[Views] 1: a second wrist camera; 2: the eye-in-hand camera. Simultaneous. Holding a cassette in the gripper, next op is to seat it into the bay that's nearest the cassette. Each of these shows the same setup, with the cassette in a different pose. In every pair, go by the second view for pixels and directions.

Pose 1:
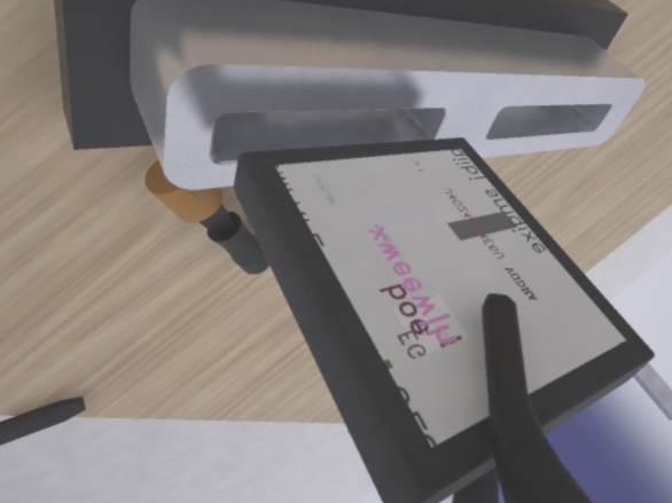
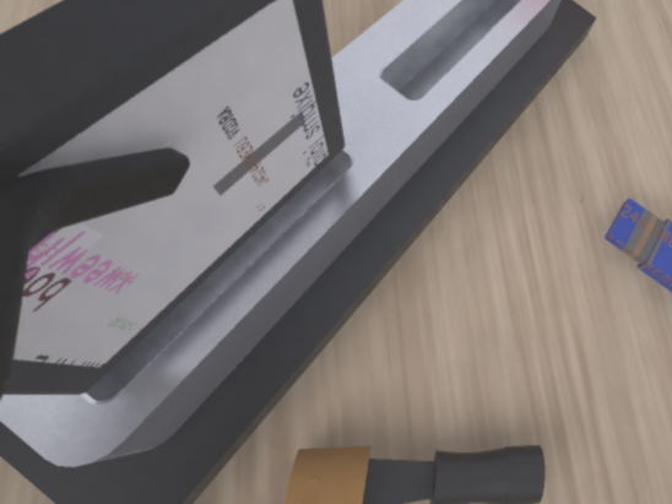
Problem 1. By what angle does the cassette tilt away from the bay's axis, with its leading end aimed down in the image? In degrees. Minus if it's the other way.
0
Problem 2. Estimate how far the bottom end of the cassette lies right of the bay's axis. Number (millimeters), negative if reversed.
0
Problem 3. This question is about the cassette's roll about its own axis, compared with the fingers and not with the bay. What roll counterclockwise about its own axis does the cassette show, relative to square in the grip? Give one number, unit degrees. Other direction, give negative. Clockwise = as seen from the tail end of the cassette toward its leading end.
-10

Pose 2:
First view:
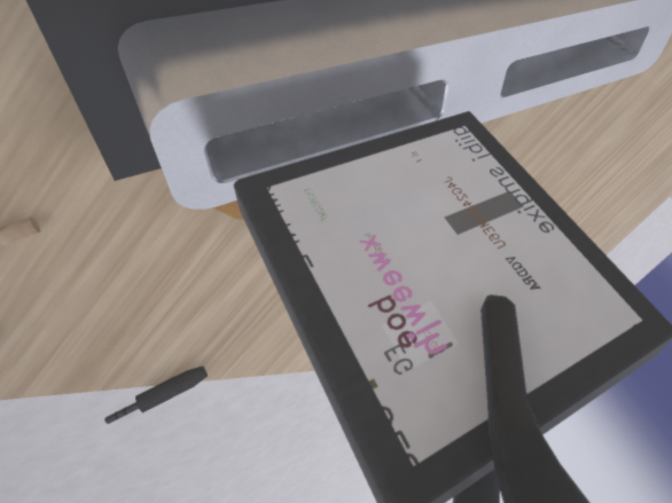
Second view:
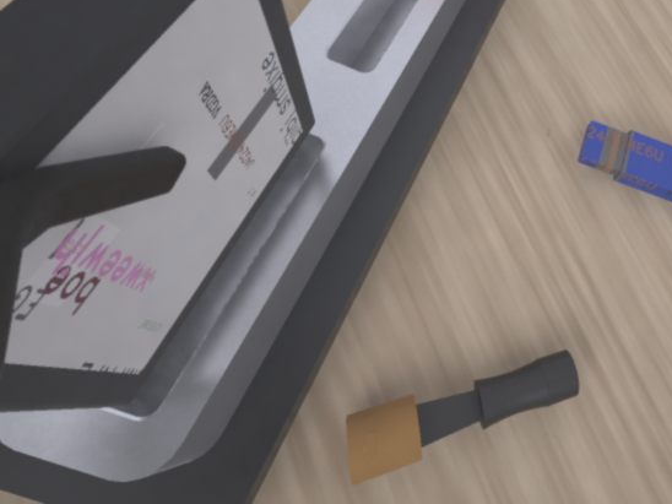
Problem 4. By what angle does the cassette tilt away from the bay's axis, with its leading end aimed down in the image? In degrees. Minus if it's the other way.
0
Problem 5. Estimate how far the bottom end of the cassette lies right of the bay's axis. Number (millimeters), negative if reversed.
0
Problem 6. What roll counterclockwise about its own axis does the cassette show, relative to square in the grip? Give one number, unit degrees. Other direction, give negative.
+6

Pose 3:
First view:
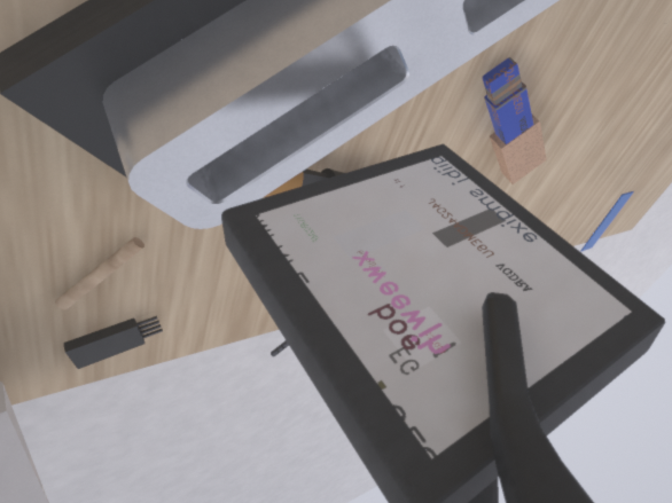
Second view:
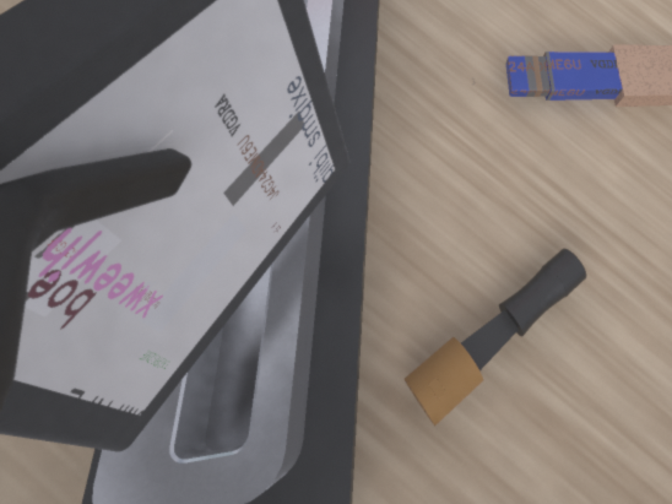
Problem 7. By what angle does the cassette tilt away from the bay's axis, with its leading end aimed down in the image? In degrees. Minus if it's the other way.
+7
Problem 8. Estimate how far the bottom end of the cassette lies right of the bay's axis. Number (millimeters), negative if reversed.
+4
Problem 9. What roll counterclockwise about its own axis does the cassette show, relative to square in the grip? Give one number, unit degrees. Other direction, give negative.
0
